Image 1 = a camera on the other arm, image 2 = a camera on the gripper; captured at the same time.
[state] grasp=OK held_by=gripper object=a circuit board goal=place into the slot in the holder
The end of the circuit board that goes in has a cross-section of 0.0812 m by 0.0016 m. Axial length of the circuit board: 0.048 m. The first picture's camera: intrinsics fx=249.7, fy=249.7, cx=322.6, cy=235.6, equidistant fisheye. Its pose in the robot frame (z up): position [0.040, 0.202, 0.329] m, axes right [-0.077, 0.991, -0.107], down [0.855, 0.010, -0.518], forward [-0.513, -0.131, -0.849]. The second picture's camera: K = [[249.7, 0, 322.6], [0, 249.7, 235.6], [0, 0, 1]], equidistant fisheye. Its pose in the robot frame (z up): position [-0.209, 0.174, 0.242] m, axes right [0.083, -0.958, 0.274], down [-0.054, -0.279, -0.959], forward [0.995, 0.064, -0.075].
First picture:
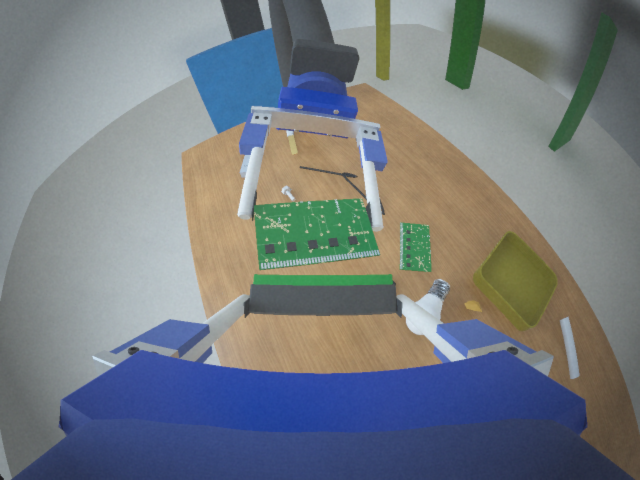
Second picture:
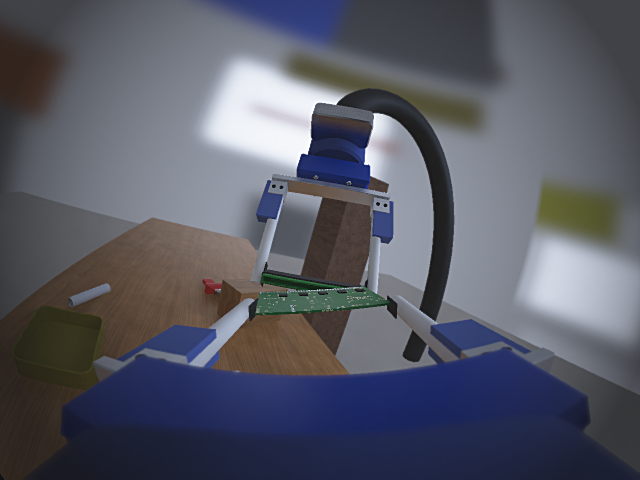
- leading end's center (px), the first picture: [323, 262]
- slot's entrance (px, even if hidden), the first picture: [323, 276]
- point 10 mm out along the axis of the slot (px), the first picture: [323, 261]
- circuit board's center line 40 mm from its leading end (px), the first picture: [312, 210]
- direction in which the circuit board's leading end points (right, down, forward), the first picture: [0.20, 0.88, -0.44]
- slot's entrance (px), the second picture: [314, 288]
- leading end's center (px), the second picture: [313, 290]
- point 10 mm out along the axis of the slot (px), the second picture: [313, 290]
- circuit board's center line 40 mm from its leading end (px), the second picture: [324, 306]
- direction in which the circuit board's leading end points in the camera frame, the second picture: [-0.20, -0.03, 0.98]
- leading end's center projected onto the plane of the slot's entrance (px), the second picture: [313, 288]
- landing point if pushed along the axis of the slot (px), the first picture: [323, 276]
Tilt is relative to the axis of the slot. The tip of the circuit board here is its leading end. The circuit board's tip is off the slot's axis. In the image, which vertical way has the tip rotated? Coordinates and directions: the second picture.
Up
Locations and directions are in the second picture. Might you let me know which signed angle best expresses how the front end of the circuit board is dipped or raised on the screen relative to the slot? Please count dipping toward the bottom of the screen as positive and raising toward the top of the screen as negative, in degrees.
-3°
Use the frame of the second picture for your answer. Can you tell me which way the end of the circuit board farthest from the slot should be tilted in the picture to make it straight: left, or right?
Left
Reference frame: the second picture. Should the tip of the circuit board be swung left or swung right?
It should be swung right.
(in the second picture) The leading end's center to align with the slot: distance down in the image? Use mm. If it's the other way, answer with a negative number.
-0.3
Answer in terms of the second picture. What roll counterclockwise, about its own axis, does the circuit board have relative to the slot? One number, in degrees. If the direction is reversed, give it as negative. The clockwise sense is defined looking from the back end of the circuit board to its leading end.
11
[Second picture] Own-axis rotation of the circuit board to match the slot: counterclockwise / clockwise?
clockwise
